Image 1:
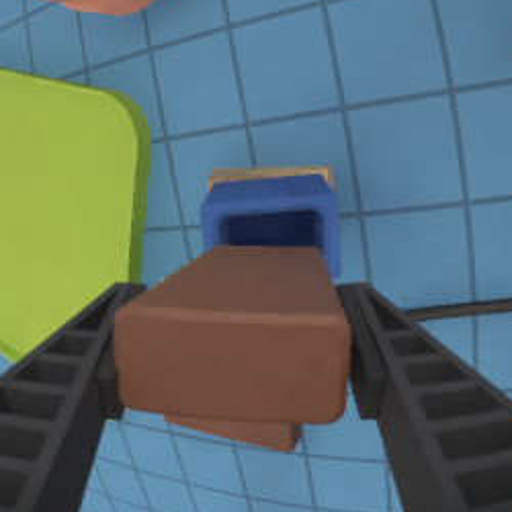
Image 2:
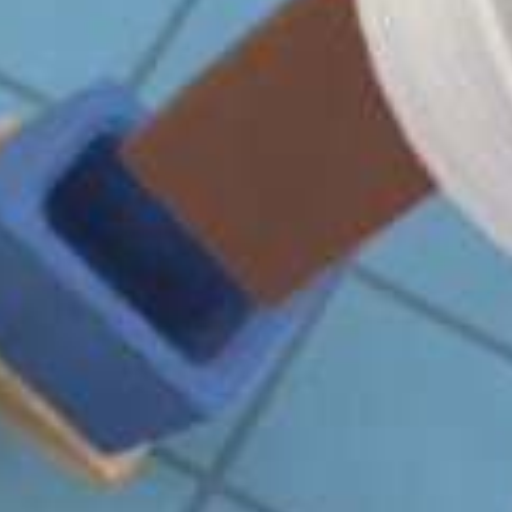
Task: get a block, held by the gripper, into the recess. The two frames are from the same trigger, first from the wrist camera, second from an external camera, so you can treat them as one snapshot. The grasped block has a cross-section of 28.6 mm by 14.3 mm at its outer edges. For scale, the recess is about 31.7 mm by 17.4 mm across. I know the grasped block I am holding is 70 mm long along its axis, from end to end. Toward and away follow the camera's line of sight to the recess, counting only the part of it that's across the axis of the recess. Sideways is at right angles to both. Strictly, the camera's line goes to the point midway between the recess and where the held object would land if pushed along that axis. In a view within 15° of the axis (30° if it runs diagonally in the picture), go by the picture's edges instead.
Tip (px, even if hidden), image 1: x=265, y=273
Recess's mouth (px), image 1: x=271, y=242
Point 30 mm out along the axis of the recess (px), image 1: x=273, y=279
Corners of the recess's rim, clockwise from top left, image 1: x=216, y=218, x=323, y=209, x=326, y=264, x=222, y=273
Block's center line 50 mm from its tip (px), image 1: x=245, y=326
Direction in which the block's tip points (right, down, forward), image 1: [0.11, 0.08, 0.99]
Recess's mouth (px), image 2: x=160, y=244
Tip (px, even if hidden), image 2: x=218, y=204
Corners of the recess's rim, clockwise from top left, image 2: x=111, y=117, x=282, y=280, x=209, y=374, x=36, y=209
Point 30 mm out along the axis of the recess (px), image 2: x=254, y=199
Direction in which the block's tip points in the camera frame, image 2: [-0.35, 0.47, 0.81]
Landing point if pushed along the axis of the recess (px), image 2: x=146, y=239
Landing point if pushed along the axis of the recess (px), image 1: x=265, y=245

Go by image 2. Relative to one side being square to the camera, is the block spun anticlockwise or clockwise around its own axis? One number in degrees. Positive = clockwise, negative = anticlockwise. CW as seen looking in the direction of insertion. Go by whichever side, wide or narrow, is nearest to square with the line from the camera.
-7

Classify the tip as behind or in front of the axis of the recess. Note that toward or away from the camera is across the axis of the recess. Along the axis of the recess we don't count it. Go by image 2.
In front

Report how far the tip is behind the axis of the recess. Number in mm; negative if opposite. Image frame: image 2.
-1.6

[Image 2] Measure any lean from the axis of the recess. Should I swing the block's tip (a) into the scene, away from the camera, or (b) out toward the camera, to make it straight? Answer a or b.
a

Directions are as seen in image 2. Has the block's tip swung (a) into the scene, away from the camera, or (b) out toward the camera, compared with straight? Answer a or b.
b
